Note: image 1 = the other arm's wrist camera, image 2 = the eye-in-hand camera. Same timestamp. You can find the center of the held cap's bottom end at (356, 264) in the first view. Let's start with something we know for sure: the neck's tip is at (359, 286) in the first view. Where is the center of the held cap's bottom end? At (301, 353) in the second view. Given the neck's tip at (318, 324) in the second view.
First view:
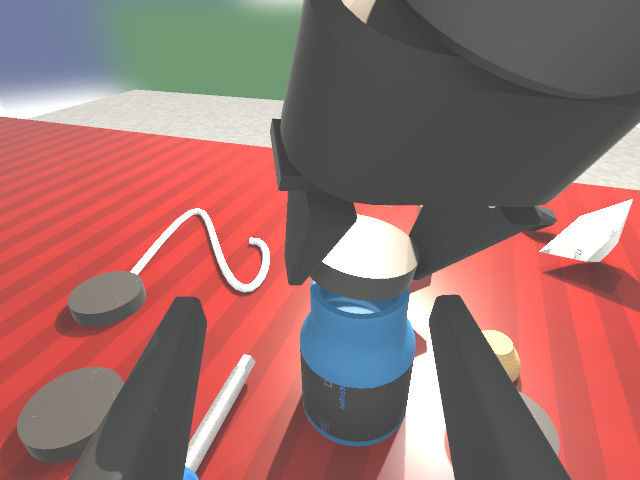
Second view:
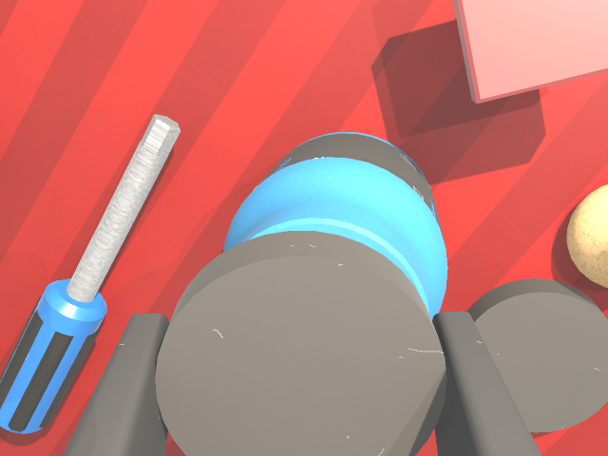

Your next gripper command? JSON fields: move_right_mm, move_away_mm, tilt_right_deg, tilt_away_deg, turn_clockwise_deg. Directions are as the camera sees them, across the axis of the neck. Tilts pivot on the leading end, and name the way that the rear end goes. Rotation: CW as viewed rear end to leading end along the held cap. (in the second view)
{"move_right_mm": 1.8, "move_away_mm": -0.2, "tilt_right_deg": -9, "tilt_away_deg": -1, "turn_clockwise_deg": 0}
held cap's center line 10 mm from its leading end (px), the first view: (361, 245)
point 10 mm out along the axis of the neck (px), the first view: (360, 268)
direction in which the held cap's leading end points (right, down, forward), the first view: [-0.15, 0.84, 0.53]
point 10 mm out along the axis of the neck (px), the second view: (312, 347)
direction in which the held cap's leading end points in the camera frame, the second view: [-0.01, -0.35, 0.94]
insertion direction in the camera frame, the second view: [0.14, -0.29, 0.95]
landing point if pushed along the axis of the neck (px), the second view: (309, 323)
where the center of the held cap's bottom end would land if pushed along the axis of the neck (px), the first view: (355, 286)
